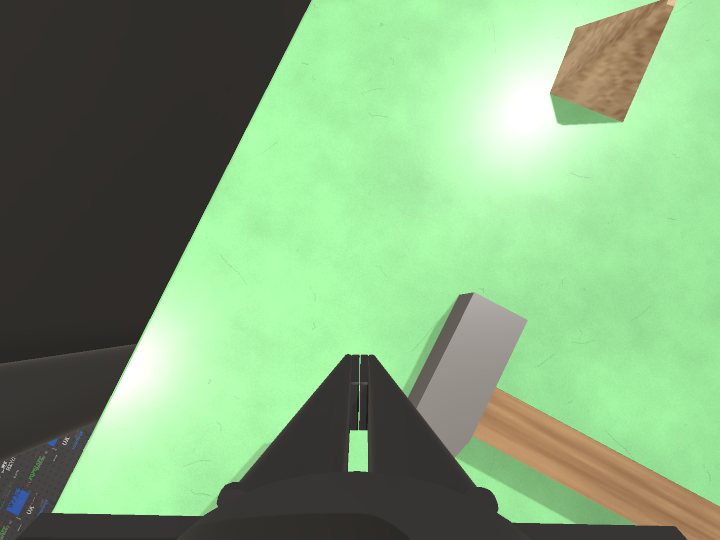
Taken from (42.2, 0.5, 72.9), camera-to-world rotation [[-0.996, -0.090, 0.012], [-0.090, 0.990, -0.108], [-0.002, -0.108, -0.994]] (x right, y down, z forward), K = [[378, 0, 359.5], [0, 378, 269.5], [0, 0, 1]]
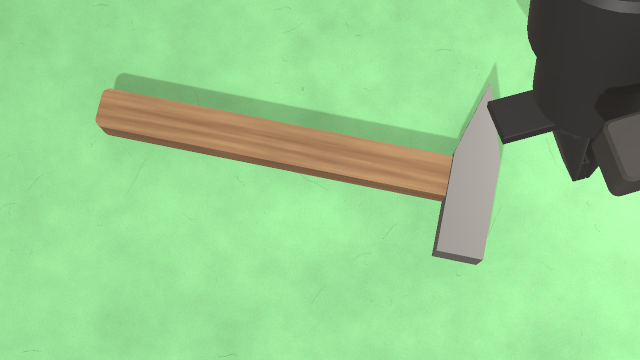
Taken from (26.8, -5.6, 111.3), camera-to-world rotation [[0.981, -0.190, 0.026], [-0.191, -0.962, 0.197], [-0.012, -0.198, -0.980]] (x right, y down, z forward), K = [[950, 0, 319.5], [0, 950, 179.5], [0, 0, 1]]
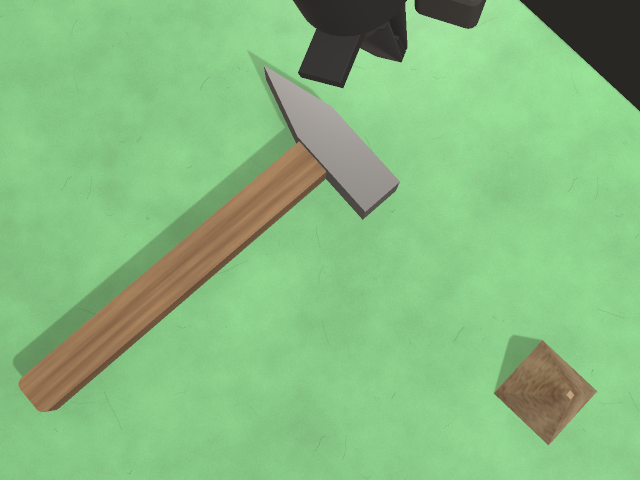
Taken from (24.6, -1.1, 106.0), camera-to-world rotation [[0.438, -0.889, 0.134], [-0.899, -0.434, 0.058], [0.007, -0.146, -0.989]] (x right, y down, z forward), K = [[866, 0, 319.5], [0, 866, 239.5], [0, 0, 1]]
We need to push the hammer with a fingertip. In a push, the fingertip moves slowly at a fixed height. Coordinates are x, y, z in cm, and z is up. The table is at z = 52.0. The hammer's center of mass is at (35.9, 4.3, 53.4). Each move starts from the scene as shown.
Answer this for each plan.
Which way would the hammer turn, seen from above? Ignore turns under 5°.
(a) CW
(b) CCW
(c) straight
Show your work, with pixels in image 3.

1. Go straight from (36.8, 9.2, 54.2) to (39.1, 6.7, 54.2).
Center of mass: (315, 163)
Path: (250, 113) to (303, 99)
Looking along the push, its line passes 4.0 cm left of the center of mass.
Pushing on the left turns it clockwise.
Answer: a

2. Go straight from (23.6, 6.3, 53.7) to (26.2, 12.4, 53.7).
Center of mass: (315, 163)
Path: (196, 327) to (125, 245)
Looking along the push, its line passes 12.1 cm left of the center of mass.
Pushing on the left turns it clockwise.
Answer: a

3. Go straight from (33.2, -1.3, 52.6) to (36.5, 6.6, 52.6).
Center of mass: (315, 163)
Path: (377, 244) to (286, 143)
Looking along the push, its line passes 0.4 cm left of the center of mass.
The fingertip meets that side 66° from head-on, so it slides along it, and the force ends up left of the center of mass.
That turns it clockwise.
Answer: a

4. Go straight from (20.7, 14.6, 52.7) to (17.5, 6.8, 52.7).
Center of mass: (315, 163)
Path: (56, 311) to (145, 417)
Looking along the push, its line passes 18.0 cm right of the center of mass.
Pushing on the right turns it counterclockwise.
Answer: b

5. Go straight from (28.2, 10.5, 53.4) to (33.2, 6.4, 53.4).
Center of mass: (315, 163)
Path: (169, 230) to (265, 187)
Looking along the push, its line passes 0.1 cm right of the center of mass.
The fingertip meets that side 74° from head-on, so it slides along it, and the force ends up right of the center of mass.
That turns it counterclockwise.
Answer: b

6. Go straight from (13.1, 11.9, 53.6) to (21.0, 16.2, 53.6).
Center of mass: (315, 163)
Path: (30, 447) to (31, 295)
Looking along the push, its line passes 17.5 cm left of the center of mass.
Pushing on the left turns it clockwise.
Answer: a

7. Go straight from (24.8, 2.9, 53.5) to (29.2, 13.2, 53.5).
Center of mass: (315, 163)
Path: (256, 335) to (138, 197)
Looking along the push, its line passes 9.6 cm left of the center of mass.
Pushing on the left turns it clockwise.
Answer: a

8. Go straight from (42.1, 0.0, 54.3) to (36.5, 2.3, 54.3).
Center of mass: (315, 163)
Path: (421, 103) to (349, 165)
Looking along the push, its line passes 1.6 cm left of the center of mass.
Pushing on the left turns it clockwise.
Answer: a
